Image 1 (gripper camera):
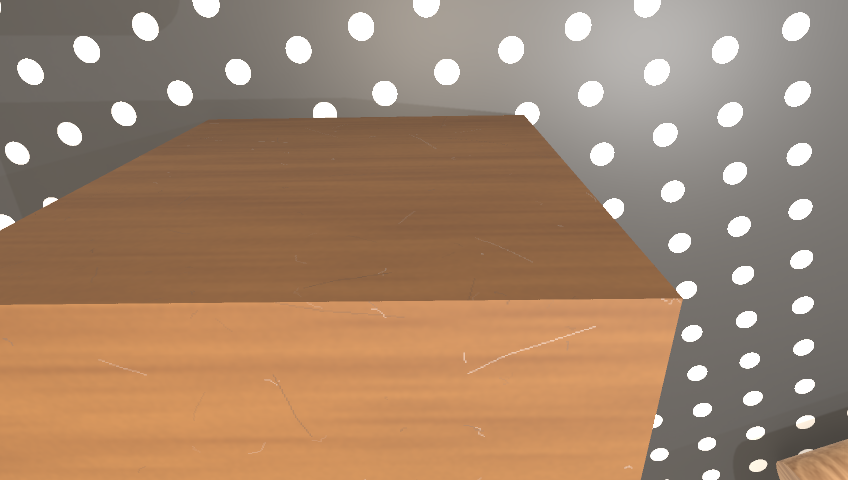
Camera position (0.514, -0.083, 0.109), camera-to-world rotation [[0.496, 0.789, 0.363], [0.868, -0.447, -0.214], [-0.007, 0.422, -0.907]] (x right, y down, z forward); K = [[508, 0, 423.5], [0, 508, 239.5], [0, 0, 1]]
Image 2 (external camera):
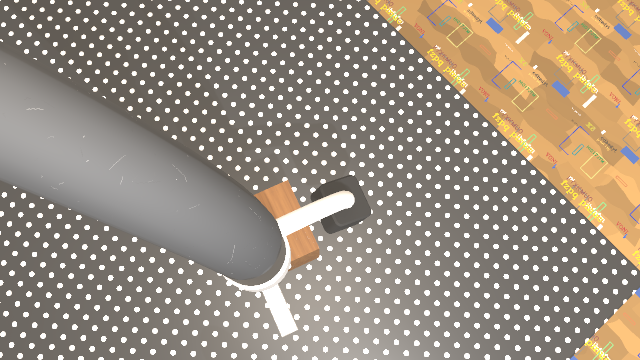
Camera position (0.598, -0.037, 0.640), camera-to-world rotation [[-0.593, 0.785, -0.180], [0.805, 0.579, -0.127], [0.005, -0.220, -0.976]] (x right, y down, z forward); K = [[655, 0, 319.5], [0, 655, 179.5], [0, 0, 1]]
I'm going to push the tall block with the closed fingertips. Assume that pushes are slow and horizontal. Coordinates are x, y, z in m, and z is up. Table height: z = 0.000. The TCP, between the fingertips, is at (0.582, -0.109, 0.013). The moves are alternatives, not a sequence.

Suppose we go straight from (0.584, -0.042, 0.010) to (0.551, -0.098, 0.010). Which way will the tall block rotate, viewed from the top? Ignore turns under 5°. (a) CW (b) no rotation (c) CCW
b

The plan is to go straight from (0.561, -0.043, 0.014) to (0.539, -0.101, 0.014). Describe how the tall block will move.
It slides, and turns counterclockwise by about 5° (seen from above).

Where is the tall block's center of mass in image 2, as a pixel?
(287, 228)

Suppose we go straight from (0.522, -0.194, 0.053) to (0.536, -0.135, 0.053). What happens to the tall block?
It slides along with almost no turn.

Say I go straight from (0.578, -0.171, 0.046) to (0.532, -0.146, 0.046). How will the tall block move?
It slides, and turns clockwise by about 20° (seen from above).
